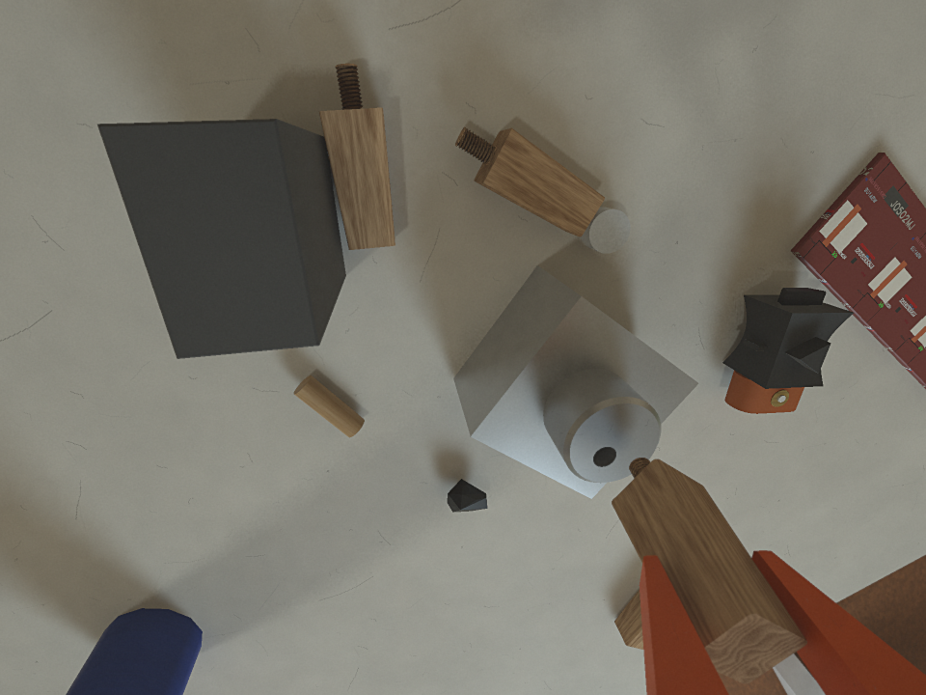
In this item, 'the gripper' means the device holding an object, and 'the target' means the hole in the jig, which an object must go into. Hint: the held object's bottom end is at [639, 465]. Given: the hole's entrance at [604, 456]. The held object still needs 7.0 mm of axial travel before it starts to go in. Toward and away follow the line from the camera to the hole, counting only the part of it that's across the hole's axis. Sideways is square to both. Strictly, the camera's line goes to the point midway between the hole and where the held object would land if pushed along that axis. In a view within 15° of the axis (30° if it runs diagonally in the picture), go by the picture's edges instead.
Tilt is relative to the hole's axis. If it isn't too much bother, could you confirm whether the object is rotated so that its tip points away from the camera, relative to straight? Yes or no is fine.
Yes

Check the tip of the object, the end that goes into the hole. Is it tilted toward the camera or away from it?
Away from it

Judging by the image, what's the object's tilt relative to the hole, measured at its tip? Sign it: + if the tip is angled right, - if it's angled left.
6.7°

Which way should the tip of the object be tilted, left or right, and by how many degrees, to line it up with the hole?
Left, 6.7 degrees

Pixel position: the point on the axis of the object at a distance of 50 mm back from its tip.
[717, 596]

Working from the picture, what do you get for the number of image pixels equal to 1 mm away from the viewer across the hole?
2.0

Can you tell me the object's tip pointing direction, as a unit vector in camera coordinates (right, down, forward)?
[-0.01, -0.40, 0.92]

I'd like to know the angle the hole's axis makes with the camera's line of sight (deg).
45.9 deg

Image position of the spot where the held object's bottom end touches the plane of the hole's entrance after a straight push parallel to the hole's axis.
[629, 453]

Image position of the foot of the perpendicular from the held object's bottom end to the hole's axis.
[613, 469]
